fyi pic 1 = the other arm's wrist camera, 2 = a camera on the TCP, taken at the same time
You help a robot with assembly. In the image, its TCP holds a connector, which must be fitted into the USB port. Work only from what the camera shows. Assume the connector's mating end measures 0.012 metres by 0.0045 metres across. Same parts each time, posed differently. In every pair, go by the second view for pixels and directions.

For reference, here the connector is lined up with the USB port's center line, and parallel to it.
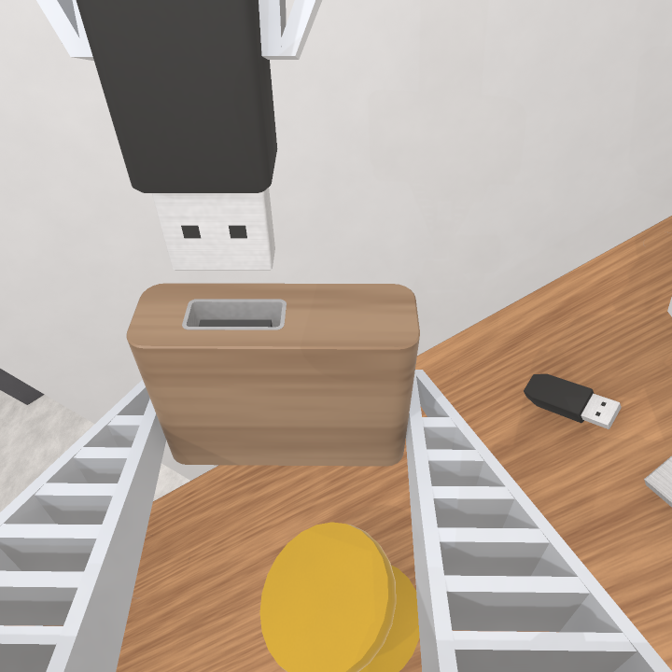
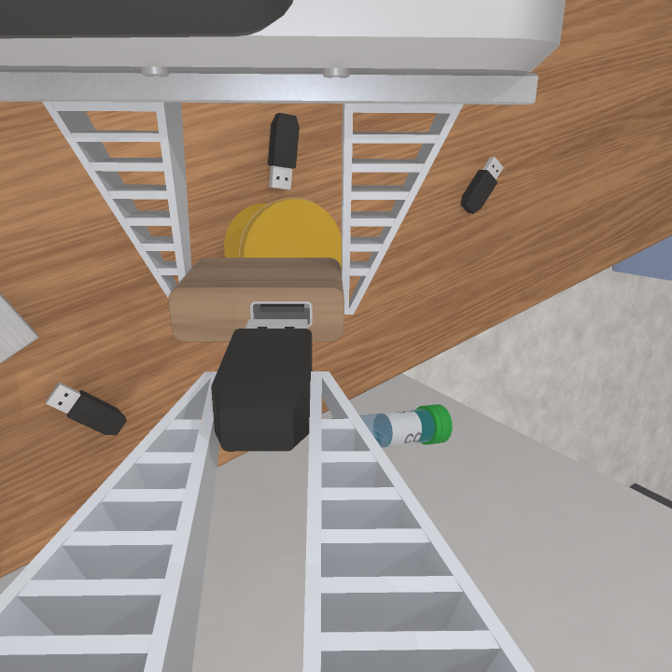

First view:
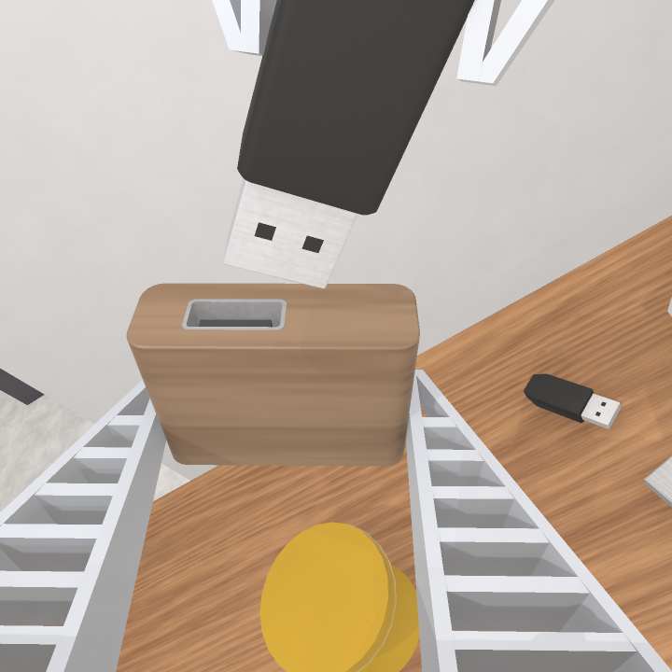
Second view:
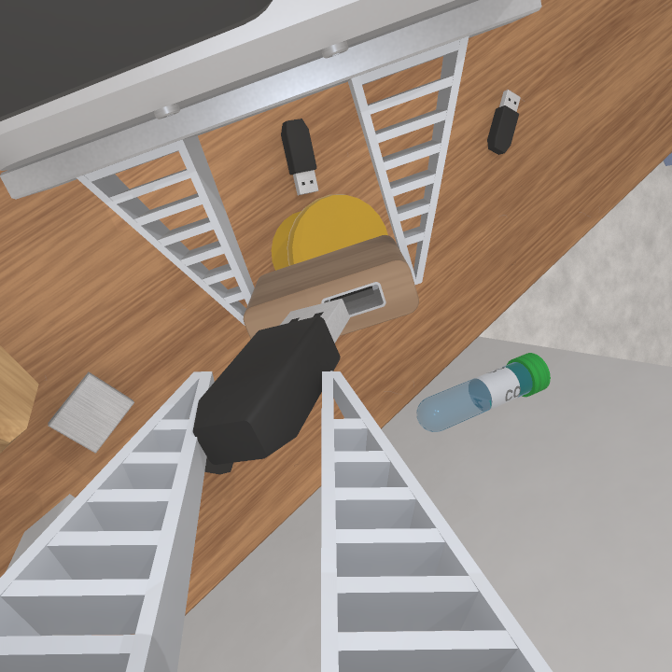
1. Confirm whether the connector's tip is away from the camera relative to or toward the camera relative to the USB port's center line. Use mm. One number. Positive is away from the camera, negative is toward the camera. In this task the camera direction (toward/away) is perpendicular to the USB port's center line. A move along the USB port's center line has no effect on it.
-1.5

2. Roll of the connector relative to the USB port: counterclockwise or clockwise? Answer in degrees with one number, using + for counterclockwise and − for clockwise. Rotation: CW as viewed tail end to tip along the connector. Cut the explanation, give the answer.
3.1

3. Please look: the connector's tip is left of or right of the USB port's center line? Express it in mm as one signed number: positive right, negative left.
-7.2
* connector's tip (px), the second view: x=320, y=314

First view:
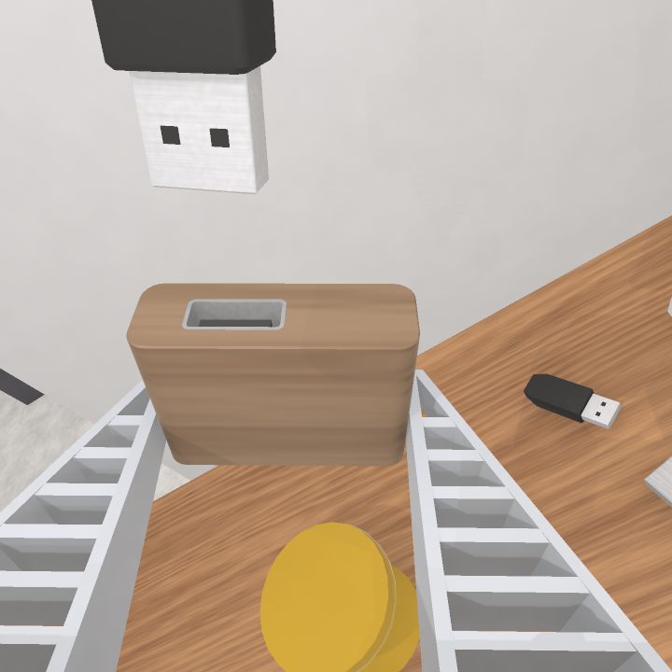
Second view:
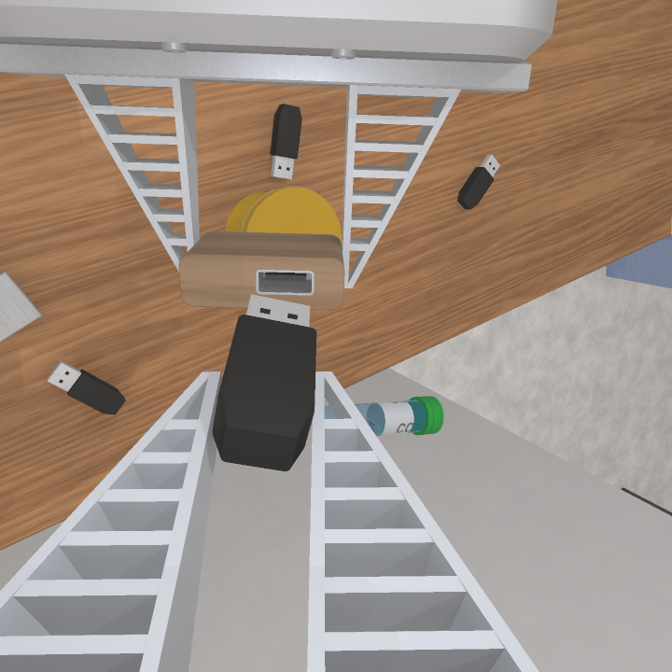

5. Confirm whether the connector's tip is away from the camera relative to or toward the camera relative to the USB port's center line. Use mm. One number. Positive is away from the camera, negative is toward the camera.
0.0

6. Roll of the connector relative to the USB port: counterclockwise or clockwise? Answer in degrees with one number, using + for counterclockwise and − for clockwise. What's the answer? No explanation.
-11.2

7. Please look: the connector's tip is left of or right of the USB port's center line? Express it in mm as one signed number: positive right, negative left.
0.0
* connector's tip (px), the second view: x=278, y=309

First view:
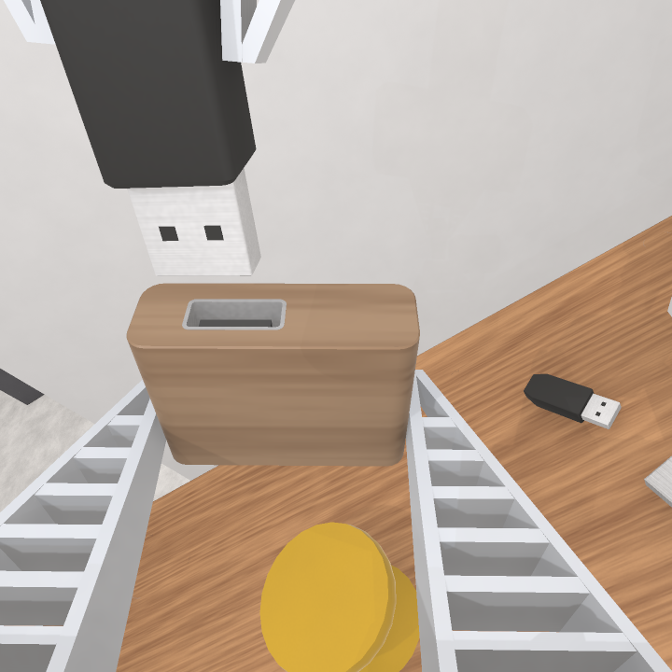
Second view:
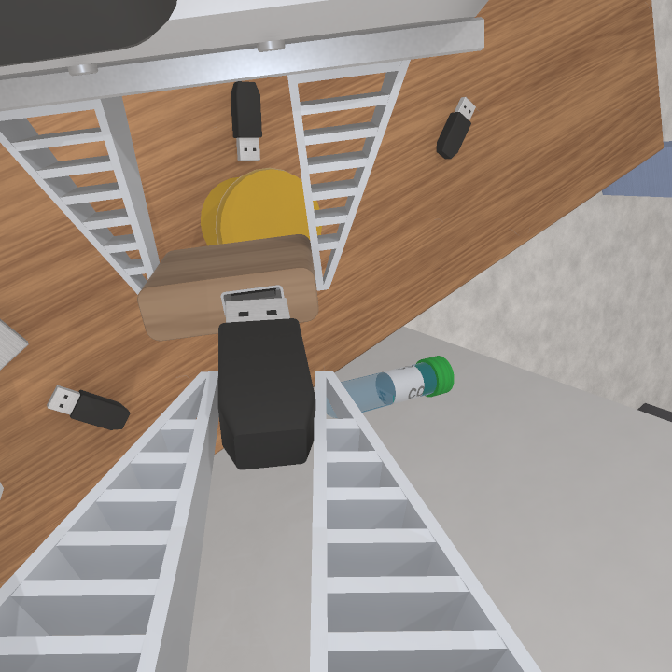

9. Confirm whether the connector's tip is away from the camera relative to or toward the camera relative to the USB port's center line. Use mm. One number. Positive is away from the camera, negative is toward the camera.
-2.3

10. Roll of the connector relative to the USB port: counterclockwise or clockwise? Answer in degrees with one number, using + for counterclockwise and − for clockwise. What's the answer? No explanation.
-7.0

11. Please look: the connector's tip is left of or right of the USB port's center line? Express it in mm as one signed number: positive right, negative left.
0.9
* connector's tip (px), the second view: x=256, y=308
